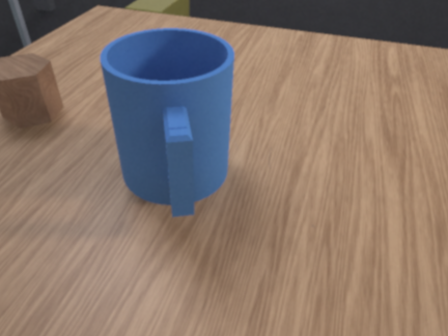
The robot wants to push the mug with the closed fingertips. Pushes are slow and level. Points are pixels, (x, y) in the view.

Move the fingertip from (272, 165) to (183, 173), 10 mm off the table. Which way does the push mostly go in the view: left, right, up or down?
left

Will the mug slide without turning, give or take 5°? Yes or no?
No
